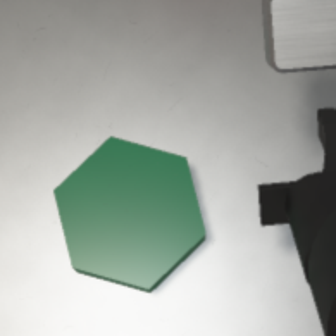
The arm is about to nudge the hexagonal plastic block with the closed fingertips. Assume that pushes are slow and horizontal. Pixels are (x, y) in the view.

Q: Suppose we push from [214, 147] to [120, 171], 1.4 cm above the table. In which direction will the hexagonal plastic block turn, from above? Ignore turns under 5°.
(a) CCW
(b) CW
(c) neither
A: a
